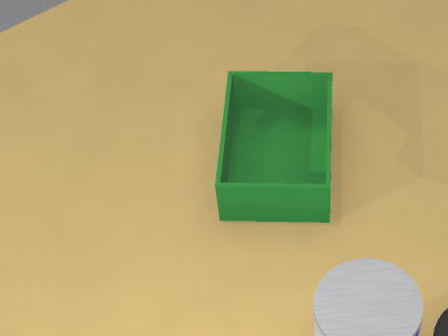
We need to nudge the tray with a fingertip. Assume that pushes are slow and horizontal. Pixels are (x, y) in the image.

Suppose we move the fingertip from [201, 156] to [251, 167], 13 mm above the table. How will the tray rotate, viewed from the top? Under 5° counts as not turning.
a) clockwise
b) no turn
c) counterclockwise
c
